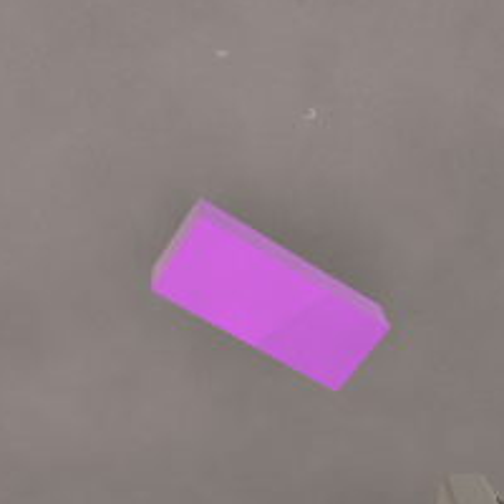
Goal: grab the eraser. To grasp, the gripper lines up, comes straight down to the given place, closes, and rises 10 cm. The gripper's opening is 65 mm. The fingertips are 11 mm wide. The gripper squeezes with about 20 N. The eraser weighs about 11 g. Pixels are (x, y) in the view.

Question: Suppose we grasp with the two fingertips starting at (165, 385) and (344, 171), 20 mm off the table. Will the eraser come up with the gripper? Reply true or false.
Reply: false
